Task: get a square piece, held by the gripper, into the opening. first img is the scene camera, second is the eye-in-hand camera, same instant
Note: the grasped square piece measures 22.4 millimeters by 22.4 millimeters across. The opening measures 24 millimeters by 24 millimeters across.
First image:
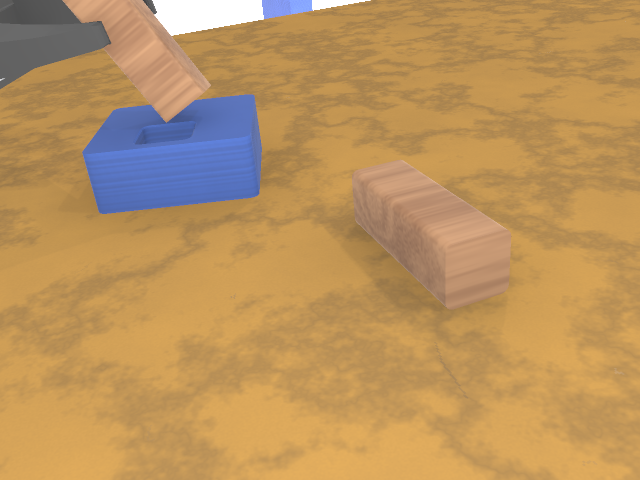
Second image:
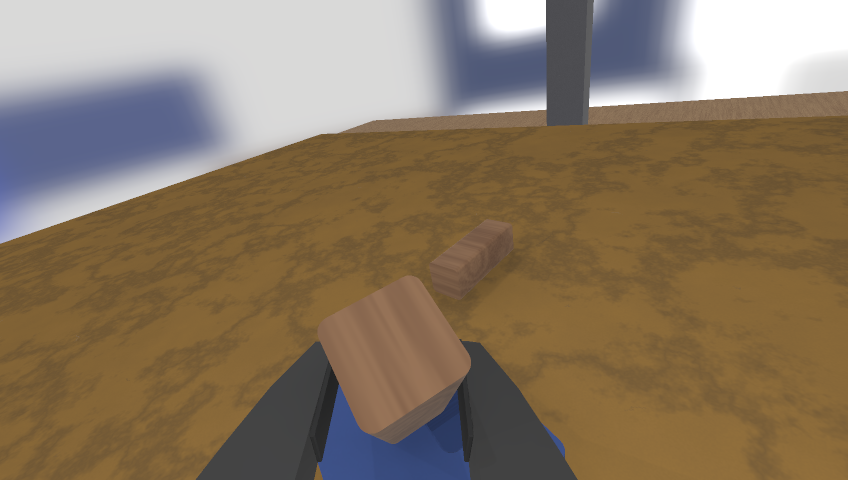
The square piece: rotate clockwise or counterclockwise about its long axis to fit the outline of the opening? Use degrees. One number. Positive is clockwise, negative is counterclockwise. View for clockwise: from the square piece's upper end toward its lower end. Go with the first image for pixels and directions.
-2
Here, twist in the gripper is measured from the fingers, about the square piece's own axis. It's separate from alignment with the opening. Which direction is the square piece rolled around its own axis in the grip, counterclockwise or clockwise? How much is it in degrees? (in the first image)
counterclockwise, 31 deg
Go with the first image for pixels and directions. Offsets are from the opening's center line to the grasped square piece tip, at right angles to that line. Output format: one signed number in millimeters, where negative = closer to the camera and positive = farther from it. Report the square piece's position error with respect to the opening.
12.7
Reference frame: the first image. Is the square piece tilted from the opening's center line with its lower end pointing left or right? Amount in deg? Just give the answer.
right, 29 deg
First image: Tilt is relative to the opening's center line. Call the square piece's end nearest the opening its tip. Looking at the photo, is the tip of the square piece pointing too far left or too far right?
It's pointing too far right.
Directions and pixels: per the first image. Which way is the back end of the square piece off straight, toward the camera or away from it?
Away from the camera, by 14°.
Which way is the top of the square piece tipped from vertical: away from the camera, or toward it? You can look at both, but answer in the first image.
away
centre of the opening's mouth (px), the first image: [165, 132]
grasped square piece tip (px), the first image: [189, 103]
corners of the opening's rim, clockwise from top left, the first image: [143, 126], [196, 120], [189, 138], [132, 144]
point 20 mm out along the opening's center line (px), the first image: [156, 87]
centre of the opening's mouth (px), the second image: [457, 406]
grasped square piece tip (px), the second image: [403, 396]
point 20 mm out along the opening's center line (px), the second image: [449, 366]
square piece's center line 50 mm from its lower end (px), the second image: [396, 364]
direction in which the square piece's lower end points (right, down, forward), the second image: [-0.02, 0.52, 0.85]
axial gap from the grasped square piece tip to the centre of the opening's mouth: 7.4 mm
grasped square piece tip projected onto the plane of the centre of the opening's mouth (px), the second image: [407, 410]
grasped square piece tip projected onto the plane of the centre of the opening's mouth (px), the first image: [192, 119]
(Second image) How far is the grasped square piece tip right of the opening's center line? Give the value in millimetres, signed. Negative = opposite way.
-17.3
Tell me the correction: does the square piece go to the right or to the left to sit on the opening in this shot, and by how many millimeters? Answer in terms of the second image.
To the right, 17.3 millimeters
